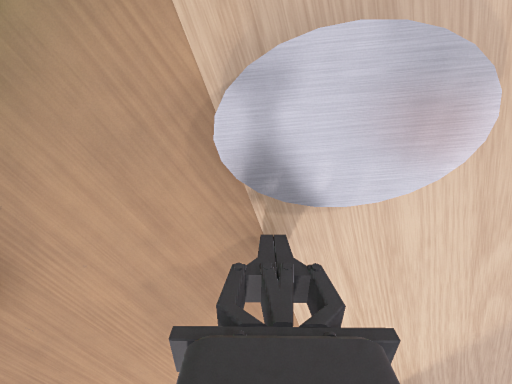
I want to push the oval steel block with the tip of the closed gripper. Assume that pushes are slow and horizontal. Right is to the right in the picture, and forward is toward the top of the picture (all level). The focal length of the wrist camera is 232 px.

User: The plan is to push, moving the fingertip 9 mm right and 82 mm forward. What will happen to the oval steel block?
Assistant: It slides, and turns clockwise by about 30° (seen from above).

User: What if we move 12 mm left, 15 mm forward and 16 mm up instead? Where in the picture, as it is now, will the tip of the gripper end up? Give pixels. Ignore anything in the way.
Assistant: [253, 243]

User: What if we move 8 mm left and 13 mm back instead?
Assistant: [261, 262]

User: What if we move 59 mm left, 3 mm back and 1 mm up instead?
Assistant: [184, 251]

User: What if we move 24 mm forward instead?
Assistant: [273, 216]

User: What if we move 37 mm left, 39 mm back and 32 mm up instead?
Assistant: [213, 330]
